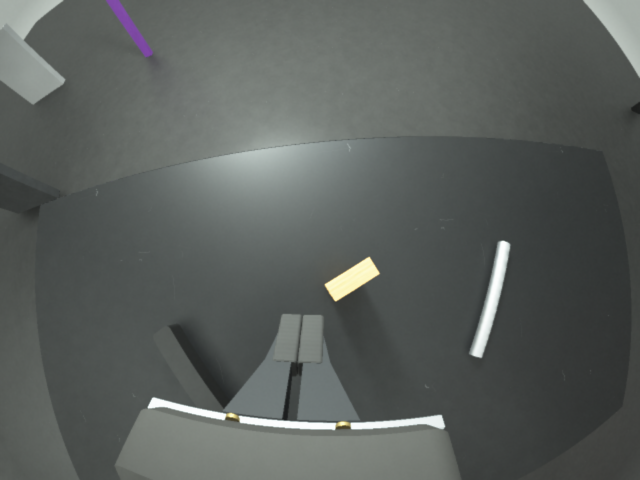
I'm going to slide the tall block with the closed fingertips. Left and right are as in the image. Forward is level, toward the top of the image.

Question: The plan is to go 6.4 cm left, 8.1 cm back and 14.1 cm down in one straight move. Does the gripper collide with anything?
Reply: No.
